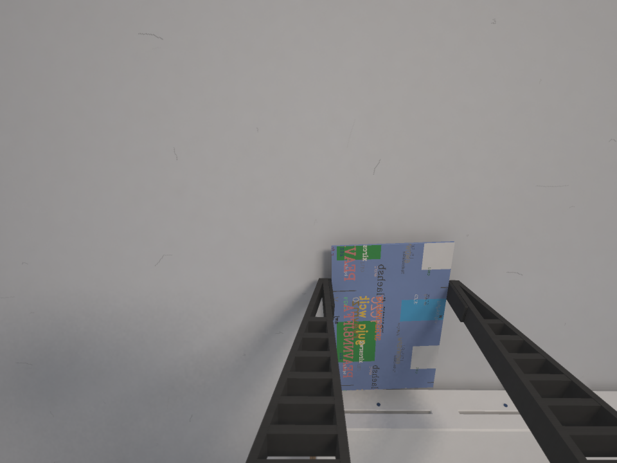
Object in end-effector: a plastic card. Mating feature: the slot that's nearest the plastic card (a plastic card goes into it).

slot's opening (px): (380, 411)
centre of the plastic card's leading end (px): (382, 388)
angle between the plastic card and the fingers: 93°
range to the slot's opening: 20.8 cm
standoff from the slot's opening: 9.3 mm
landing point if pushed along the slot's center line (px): (380, 400)
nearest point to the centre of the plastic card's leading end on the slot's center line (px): (382, 399)
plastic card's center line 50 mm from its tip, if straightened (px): (395, 314)
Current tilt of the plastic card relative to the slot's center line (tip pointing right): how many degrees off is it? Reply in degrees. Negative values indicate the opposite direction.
4
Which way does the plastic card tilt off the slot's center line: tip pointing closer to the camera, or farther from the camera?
closer
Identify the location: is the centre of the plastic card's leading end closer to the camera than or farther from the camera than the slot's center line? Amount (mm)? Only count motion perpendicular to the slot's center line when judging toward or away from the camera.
farther, 6.7 mm
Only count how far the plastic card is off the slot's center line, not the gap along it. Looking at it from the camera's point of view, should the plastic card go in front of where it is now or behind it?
front
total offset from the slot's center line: 6.8 mm
